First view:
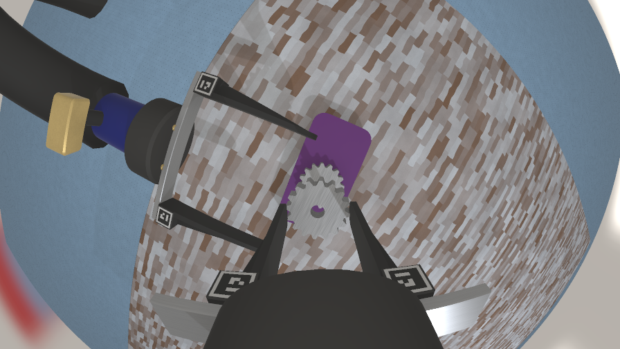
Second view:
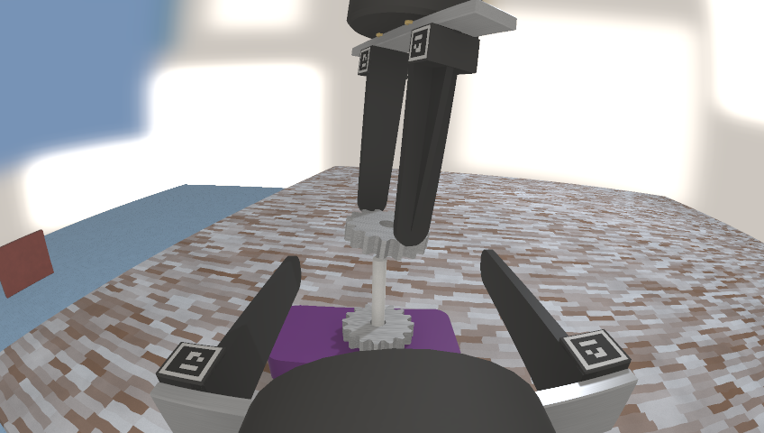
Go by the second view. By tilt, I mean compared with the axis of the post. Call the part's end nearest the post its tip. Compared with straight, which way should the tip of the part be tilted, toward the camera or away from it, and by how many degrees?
Toward the camera, 3°

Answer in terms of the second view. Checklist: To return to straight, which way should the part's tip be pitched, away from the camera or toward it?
The tip should be pitched 3° toward the camera.

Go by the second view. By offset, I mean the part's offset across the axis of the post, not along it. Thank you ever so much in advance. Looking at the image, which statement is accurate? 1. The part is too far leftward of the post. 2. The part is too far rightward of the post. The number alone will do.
2

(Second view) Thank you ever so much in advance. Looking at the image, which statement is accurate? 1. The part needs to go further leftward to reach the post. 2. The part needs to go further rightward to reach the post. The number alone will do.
1

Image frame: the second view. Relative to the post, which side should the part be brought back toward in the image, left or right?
Left

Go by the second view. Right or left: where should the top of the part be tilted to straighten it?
left

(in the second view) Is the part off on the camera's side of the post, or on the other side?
the camera's side
